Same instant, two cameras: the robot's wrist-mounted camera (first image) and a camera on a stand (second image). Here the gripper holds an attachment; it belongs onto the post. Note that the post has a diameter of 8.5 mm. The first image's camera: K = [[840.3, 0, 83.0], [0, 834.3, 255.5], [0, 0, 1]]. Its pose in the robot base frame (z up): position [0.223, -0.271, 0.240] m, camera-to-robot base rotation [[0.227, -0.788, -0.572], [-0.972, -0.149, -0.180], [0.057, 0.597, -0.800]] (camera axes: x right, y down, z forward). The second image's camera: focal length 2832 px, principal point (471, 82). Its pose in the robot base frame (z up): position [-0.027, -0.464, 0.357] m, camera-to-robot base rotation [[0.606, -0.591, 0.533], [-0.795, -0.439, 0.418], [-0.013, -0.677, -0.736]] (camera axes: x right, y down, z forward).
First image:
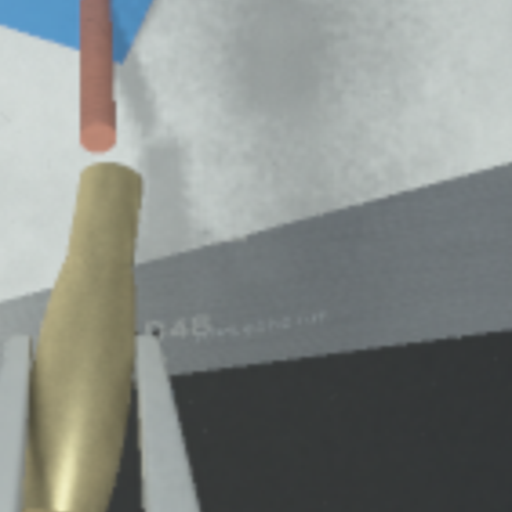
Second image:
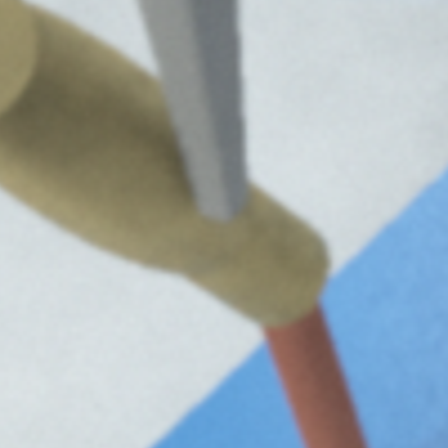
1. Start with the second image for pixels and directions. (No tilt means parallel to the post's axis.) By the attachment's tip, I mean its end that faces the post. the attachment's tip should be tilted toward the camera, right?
yes
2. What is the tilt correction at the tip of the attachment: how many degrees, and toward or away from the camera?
8° toward the camera
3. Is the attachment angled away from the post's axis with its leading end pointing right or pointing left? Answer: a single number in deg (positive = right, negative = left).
18
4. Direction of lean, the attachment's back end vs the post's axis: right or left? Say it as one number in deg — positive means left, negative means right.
18
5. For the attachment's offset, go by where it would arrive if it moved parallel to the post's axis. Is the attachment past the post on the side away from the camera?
No
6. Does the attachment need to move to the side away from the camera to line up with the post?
Yes
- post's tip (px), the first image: (98, 138)
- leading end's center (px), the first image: (112, 179)
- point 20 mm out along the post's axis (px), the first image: (99, 197)
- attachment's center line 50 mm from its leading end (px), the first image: (79, 395)
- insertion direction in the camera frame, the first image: [0.00, -0.71, 0.70]
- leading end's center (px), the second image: (279, 272)
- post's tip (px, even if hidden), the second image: (283, 294)
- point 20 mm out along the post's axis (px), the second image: (254, 209)
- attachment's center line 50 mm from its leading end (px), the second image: (84, 136)
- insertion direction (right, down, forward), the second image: [0.13, 0.58, 0.80]
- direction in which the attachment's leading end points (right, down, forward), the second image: [0.37, 0.35, 0.86]
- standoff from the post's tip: 11.0 mm
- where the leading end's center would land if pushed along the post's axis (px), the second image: (295, 318)
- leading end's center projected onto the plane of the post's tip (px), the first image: (111, 148)
